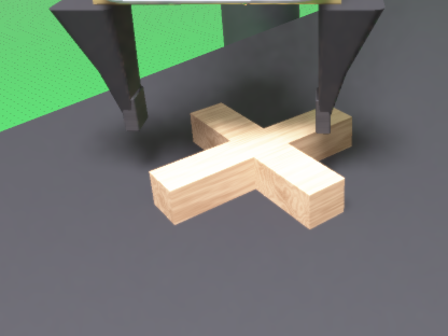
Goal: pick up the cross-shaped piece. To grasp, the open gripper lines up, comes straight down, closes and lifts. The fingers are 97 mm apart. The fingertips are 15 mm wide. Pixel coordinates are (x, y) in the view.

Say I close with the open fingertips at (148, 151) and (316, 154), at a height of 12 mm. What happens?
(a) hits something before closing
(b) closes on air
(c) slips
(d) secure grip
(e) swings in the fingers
d
